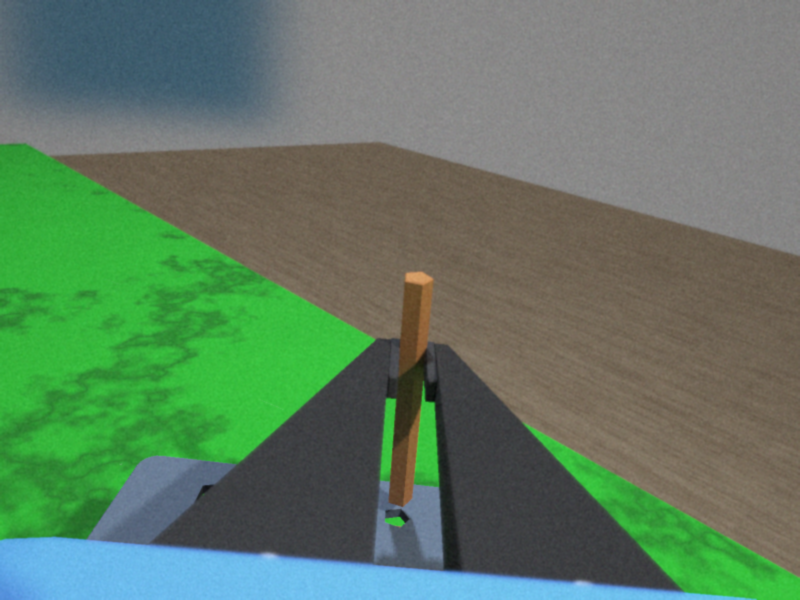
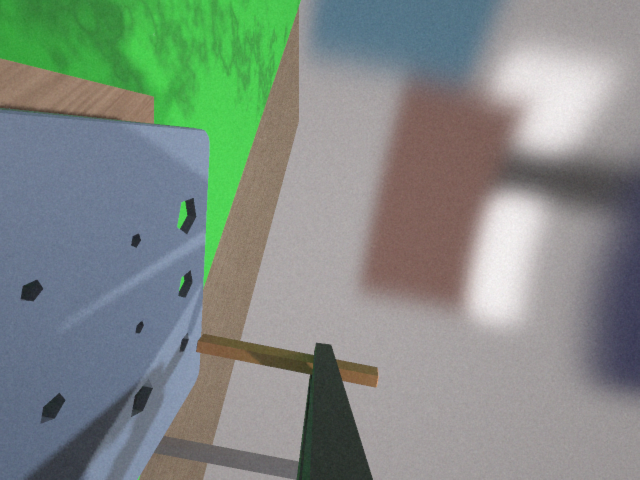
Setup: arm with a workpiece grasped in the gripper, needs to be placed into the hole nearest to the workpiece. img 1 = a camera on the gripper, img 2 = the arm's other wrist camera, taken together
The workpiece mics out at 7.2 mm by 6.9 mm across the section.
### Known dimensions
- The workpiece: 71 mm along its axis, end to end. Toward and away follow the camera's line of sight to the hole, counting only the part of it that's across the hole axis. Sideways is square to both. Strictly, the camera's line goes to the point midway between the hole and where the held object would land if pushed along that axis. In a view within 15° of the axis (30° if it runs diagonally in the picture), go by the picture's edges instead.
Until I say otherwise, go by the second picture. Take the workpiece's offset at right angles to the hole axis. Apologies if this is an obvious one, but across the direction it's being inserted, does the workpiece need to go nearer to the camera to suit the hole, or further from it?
nearer
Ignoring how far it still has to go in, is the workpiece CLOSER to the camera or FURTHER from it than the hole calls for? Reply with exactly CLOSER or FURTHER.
FURTHER
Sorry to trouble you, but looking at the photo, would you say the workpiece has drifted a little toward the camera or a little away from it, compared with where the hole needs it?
away
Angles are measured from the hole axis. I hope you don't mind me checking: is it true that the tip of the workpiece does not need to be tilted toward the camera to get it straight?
No
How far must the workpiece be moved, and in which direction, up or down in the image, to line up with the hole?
1 mm down
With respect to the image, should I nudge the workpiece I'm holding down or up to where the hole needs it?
down
